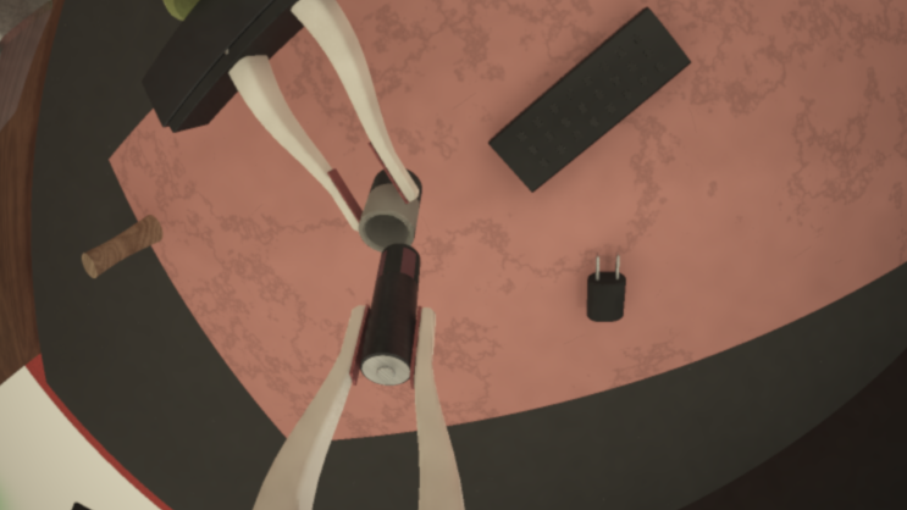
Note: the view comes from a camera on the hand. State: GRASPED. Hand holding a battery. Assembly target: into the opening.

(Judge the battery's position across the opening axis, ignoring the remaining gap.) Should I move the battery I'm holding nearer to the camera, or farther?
I should move it nearer.

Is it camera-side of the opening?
No.

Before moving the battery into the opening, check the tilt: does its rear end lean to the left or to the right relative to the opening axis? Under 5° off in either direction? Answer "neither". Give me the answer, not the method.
neither

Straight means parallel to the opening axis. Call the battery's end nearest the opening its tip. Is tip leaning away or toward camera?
away

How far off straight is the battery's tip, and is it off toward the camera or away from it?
7.5°, away from the camera
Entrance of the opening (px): (386,233)
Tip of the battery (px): (400,258)
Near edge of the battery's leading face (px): (404,242)
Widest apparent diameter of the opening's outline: 44 px
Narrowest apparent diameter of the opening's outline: 33 px
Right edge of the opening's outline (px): (407,237)
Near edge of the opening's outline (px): (389,216)
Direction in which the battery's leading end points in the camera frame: [-0.03, -0.52, 0.85]

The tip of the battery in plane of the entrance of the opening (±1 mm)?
No
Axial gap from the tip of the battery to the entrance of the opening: 6 mm
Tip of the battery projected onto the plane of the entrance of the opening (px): (402,247)
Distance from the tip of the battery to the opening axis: 9 mm
